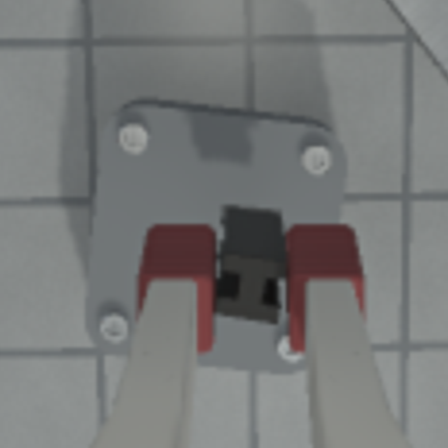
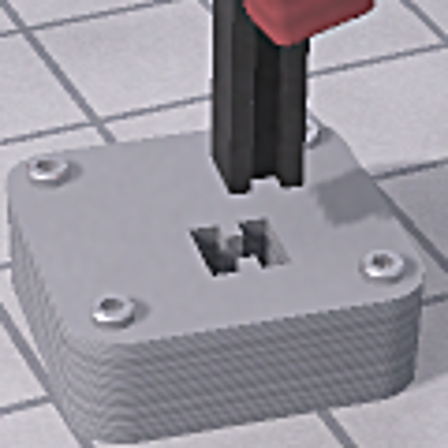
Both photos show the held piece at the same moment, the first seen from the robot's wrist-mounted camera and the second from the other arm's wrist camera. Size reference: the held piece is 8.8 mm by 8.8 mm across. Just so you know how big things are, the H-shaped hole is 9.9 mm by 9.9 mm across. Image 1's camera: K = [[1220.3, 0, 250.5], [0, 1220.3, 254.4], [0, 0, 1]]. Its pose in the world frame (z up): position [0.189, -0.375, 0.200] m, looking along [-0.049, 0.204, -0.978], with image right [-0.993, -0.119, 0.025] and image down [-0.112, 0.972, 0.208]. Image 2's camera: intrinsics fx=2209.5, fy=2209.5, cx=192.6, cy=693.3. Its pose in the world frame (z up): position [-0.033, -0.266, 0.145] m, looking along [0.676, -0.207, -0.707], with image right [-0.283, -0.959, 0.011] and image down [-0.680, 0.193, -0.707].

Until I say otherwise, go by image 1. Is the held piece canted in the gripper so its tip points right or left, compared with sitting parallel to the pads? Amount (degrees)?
0 deg

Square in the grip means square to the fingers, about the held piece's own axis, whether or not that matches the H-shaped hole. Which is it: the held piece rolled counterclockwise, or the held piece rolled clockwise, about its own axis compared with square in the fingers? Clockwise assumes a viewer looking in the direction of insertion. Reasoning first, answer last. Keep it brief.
Across its tip, its midline runs from [223, 231] to [276, 240]
Square in the fingers, that would run from [223, 236] to [277, 236]
So it's rolled about 10° clockwise
Final answer: clockwise

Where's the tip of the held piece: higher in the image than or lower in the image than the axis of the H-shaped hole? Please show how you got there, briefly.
Tip at [250, 236], H-shaped hole at [248, 235]
Gap along the axis ≈ 9.7 mm
Pushed straight in, it lands at [248, 225]
Its miss has a component of 10.4 px up in the image
Scale that way ≈ 5.78 px/mm
Offset = 10.4 / 5.78 = 1.8 mm
Final answer: higher
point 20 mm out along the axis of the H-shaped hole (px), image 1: [251, 260]
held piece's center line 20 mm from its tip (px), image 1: [250, 262]
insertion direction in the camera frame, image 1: [-0.02, -0.21, 0.98]
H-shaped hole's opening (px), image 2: [240, 246]
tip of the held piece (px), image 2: [256, 172]
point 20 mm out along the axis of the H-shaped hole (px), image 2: [244, 95]
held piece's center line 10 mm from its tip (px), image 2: [258, 94]
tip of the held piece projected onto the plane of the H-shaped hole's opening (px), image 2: [254, 243]

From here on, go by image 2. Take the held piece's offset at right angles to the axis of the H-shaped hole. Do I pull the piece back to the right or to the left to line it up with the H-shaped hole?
left

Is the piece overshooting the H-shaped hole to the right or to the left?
right
